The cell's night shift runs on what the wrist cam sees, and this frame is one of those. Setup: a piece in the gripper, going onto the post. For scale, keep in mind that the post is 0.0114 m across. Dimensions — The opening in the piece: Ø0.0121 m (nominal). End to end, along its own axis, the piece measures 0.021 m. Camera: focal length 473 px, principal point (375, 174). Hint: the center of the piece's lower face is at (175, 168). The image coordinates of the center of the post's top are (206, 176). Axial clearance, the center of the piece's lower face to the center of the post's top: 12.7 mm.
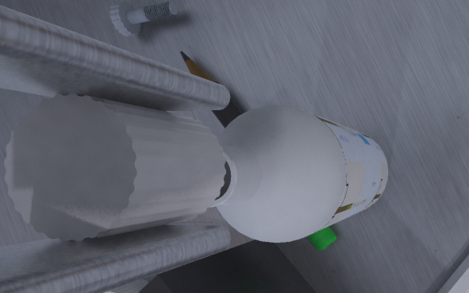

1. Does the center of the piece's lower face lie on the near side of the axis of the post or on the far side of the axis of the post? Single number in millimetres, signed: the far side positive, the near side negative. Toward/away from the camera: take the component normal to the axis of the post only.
-2
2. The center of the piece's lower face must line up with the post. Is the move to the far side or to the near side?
Far side
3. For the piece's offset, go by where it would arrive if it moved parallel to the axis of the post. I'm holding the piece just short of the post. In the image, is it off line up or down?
up
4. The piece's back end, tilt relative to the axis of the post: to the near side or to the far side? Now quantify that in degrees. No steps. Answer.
Near side, 1°
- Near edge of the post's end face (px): (236, 175)
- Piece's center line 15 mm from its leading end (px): (106, 167)
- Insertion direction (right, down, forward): [0.16, -0.01, 0.99]
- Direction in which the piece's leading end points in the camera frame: [0.15, -0.01, 0.99]
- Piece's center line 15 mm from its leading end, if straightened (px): (104, 167)
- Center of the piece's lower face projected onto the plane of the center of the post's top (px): (216, 168)
